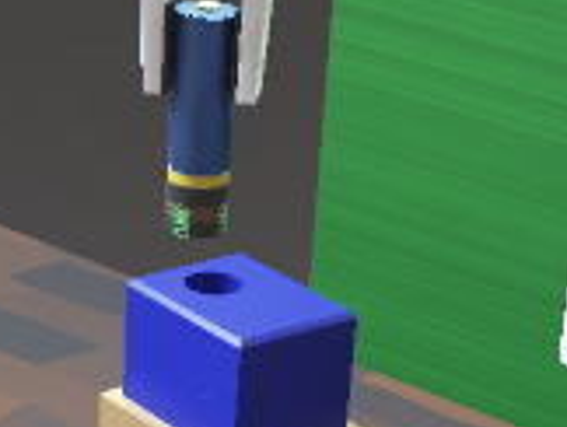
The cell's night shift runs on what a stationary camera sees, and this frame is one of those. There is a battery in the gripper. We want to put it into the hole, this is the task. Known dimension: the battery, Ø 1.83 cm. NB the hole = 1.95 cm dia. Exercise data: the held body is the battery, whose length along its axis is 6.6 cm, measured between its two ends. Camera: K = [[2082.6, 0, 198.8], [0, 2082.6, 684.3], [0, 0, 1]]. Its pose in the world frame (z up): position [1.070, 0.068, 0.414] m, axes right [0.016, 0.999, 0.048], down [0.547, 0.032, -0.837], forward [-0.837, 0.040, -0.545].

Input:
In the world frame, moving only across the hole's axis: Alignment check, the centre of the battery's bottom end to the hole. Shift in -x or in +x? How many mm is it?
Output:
Unclear from this view: somewhere between 36.0 mm -x and 24.0 mm -x. I'd look again from closer, or from another side.
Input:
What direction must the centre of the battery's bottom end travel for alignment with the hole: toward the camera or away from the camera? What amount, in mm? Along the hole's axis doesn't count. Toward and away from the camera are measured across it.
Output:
Can't tell exactly from this view: probably between 24.0 mm away and 36.0 mm away. I'd look again from closer, or from another side.
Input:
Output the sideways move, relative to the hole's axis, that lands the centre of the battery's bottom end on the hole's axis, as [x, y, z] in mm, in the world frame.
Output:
[-32.8, 7.6, 0.0]
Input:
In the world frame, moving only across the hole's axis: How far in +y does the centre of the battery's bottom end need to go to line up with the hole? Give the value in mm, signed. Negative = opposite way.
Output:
7.6
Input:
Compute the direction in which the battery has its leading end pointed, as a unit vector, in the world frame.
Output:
[0.00, -0.01, -1.00]
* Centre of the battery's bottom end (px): [195, 228]
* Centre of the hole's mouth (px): [213, 283]
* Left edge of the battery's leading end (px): [164, 226]
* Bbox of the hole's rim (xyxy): [182, 271, 243, 295]
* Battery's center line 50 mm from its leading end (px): [204, 61]
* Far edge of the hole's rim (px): [213, 271]
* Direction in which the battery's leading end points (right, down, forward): [-0.06, 0.84, 0.55]
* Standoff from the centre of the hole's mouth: 30.5 mm
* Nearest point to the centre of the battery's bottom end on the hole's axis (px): [218, 191]
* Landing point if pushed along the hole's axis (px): [190, 323]
